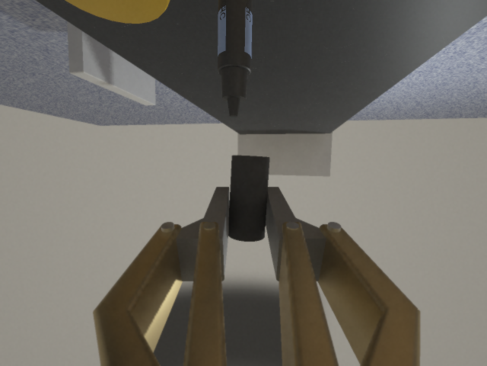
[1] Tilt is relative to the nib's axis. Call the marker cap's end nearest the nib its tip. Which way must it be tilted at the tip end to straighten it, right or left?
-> left
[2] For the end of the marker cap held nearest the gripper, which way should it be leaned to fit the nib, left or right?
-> right
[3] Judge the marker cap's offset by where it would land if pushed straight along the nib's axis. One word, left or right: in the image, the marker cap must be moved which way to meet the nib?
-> left
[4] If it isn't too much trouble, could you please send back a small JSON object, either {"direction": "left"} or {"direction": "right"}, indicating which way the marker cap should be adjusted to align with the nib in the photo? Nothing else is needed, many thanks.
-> {"direction": "left"}
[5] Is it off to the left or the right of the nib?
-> right
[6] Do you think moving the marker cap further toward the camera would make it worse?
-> Yes
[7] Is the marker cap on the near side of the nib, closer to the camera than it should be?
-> Yes
